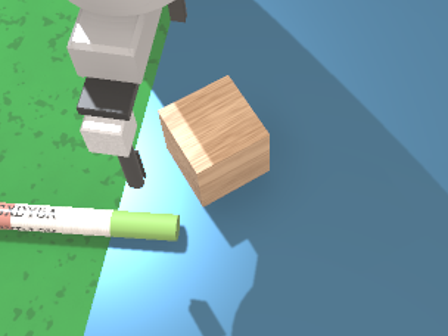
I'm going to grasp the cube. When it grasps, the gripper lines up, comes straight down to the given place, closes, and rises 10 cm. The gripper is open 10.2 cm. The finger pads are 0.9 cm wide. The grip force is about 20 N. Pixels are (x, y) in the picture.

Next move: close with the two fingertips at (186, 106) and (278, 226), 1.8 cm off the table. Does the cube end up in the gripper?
Yes
